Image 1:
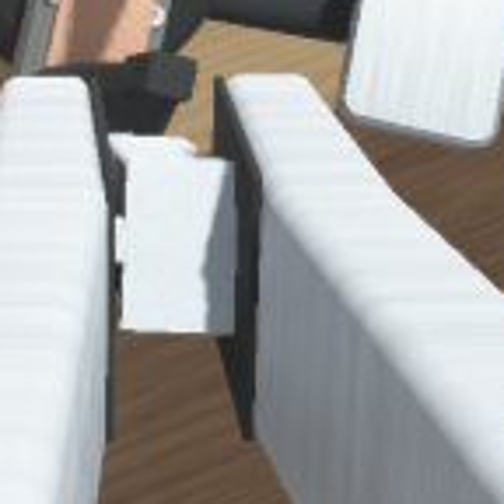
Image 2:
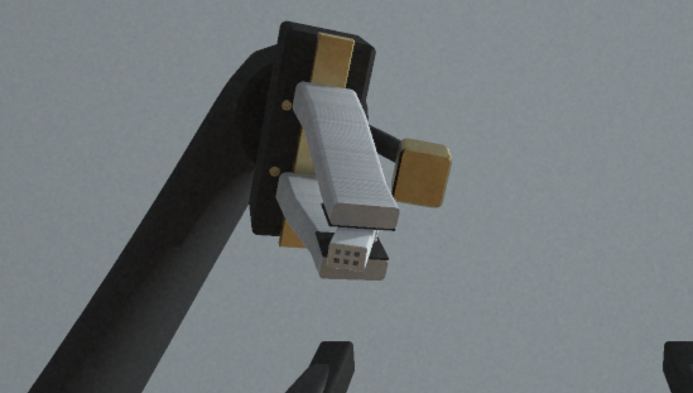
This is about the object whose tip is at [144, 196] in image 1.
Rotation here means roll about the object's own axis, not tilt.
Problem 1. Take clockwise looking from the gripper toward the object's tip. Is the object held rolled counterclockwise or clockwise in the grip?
clockwise
